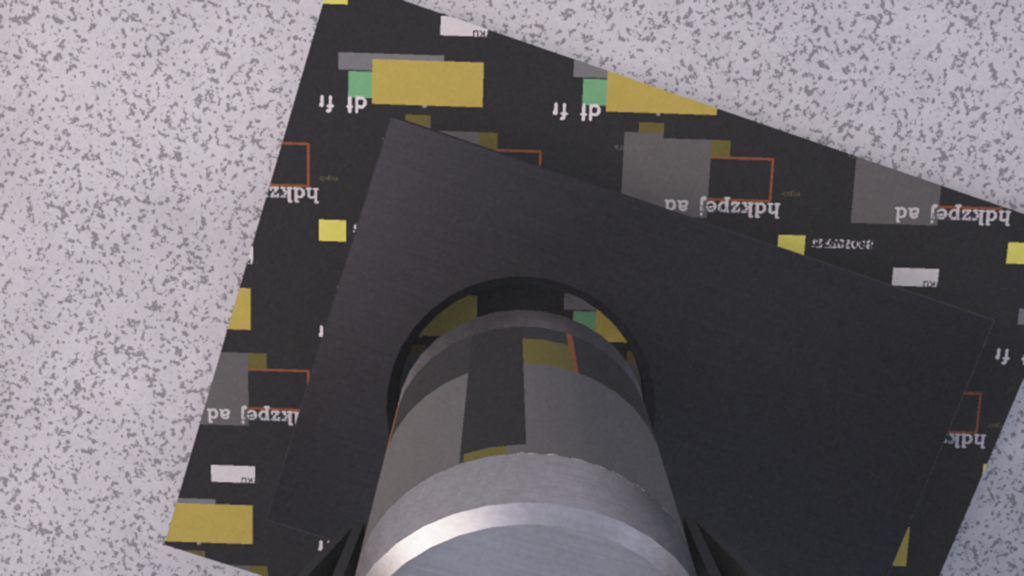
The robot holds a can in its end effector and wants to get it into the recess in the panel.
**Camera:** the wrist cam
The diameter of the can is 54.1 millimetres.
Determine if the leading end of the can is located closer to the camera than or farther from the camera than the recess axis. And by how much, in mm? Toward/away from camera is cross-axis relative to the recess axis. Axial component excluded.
1 mm closer
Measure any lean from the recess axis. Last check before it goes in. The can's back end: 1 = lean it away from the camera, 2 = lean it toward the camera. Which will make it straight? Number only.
2
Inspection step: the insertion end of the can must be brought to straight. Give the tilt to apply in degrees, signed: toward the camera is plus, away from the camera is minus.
-14°
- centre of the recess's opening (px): [520, 409]
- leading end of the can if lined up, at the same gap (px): [520, 420]
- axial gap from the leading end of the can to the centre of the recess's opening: 9 mm
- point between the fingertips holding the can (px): [524, 559]
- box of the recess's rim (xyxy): [395, 285, 646, 529]
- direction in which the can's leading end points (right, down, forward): [0.00, -0.37, 0.93]
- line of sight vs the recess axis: 16 deg
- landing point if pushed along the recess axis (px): [520, 407]
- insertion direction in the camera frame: [0.01, -0.13, 0.99]
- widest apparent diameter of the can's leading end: 225 px
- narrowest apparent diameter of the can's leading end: 195 px
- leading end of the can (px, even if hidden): [520, 418]
